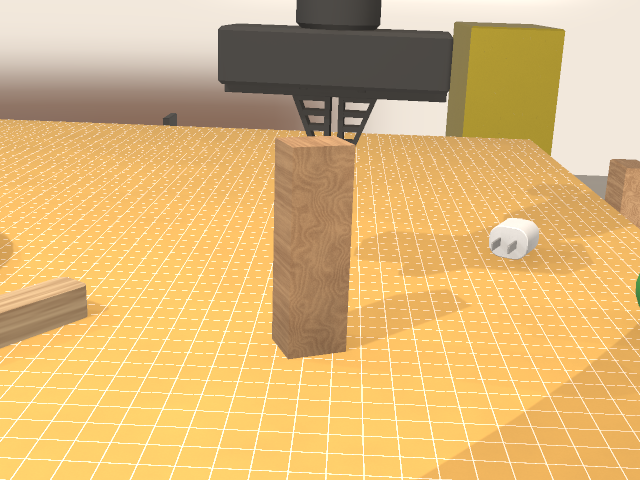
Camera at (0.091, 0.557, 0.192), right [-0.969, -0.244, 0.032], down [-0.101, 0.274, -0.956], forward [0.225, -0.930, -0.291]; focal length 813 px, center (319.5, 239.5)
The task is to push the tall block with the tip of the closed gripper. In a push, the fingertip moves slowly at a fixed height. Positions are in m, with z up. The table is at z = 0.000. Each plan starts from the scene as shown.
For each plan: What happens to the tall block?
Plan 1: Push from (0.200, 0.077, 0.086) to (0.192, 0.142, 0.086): It starts to tip over.
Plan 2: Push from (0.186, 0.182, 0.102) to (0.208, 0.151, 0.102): It starts to tip over.
